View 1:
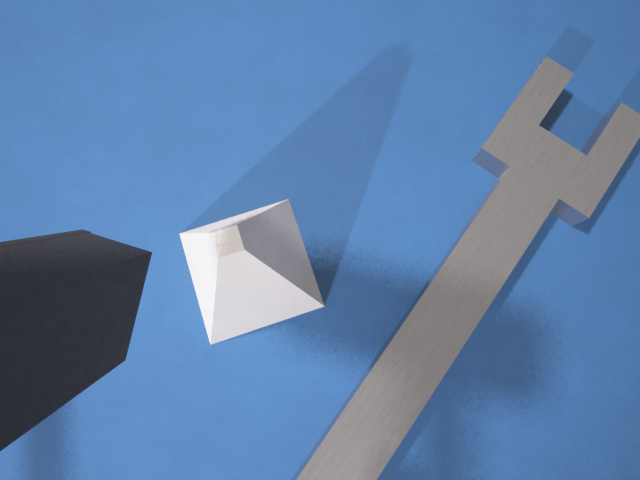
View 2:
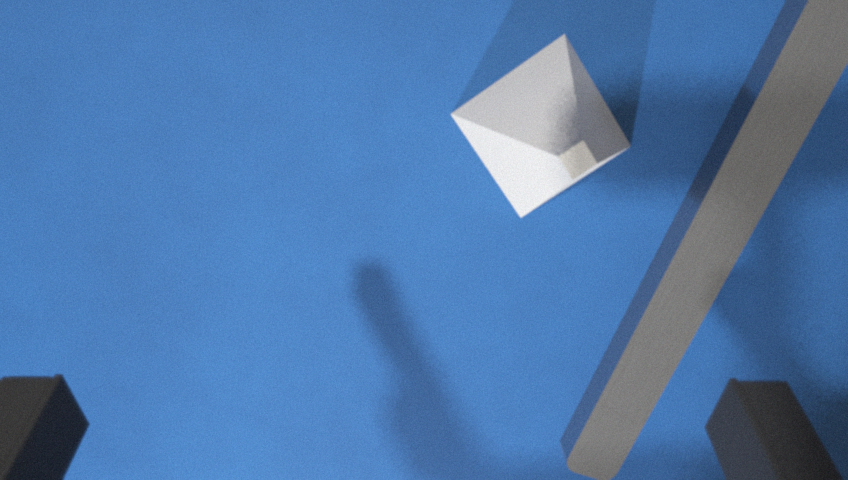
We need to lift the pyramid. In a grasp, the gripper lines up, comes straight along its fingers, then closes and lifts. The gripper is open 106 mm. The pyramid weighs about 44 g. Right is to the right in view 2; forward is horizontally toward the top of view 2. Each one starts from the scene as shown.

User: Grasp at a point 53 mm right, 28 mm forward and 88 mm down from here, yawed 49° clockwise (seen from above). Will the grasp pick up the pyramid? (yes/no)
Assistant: yes

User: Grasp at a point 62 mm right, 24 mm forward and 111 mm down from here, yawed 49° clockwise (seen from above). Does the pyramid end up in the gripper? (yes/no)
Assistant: yes

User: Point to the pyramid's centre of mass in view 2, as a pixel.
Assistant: (550, 137)
